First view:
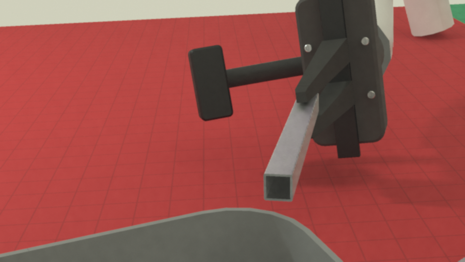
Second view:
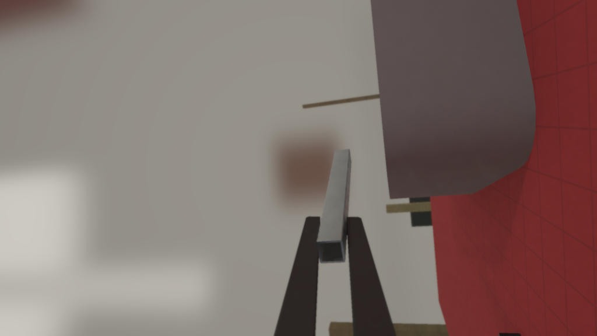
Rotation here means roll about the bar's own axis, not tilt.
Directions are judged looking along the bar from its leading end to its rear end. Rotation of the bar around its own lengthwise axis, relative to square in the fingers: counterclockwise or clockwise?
Clockwise
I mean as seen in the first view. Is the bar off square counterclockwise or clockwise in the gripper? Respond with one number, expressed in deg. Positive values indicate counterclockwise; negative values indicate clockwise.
-8
